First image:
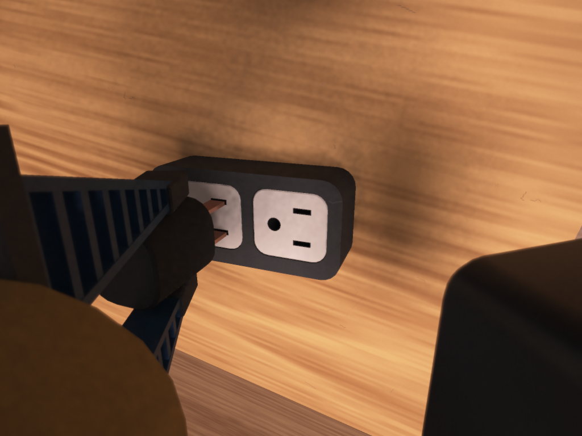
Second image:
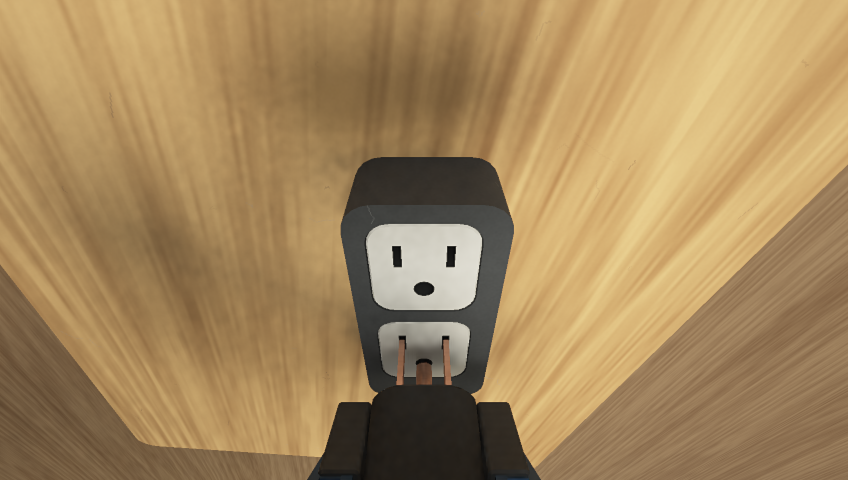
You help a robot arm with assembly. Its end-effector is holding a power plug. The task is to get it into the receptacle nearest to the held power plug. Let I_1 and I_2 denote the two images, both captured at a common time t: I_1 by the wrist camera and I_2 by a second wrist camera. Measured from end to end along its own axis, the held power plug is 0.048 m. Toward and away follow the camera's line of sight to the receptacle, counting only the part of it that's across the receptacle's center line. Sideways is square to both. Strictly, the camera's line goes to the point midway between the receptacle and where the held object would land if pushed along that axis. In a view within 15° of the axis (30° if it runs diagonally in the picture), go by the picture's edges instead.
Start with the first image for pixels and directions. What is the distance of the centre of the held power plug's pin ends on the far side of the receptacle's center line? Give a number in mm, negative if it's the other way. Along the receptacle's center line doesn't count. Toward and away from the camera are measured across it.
-0.2

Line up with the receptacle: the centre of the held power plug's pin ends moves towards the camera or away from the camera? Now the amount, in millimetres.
away, 0.2 mm
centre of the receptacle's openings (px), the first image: (208, 215)
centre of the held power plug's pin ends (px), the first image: (207, 216)
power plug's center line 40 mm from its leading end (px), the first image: (137, 257)
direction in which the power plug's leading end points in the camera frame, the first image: [0.35, -0.32, 0.88]
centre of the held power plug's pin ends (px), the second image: (423, 354)
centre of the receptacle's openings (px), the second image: (424, 352)
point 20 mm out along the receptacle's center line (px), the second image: (424, 419)
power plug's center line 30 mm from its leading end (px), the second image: (423, 466)
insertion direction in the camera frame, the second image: [0.00, -0.64, 0.77]
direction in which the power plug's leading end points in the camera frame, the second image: [0.00, -0.64, 0.77]
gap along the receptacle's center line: 1.0 mm
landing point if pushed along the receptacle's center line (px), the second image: (423, 351)
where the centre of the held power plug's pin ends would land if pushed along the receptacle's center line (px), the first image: (209, 215)
